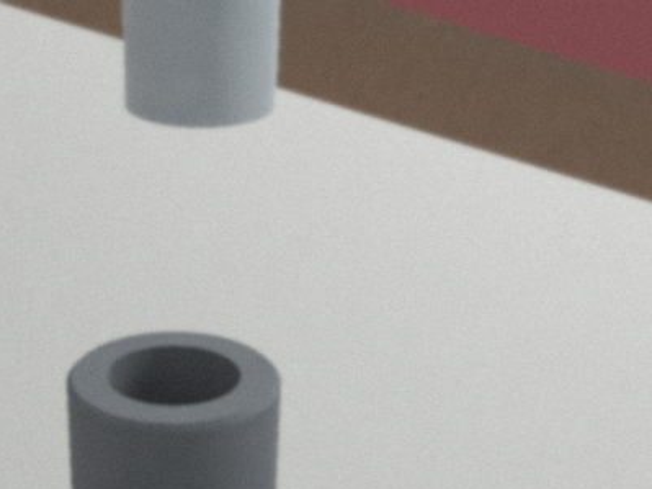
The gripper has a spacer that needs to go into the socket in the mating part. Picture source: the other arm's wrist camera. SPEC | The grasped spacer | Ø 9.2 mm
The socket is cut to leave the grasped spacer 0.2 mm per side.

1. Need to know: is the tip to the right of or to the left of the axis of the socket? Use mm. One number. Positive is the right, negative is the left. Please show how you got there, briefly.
Tip at (199, 104), socket at (173, 374)
Gap along the axis ≈ 20.1 mm
Pushed straight in, it lands at (197, 399)
Its miss has a component of 23.3 px to the right
Scale that way ≈ 14.37 px/mm
Offset = 23.3 / 14.37 = 1.6 mm
Answer: 1.6

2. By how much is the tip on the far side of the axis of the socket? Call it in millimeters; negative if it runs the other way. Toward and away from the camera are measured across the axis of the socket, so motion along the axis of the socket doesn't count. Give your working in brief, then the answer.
Tip at (199, 104), socket at (173, 374)
Gap along the axis ≈ 20.1 mm
Pushed straight in, it lands at (197, 399)
Its miss has a component of 25.0 px nearer to the camera
Scale that way ≈ 6.56 px/mm
Offset = 25.0 / 6.56 = 3.8 mm
Answer: -3.8
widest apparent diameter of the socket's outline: 134 px
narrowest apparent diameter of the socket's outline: 61 px
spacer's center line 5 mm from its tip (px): (200, 19)
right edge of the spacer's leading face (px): (275, 104)
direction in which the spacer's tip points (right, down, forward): [0.00, 0.82, 0.57]
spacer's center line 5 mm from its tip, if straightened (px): (200, 19)
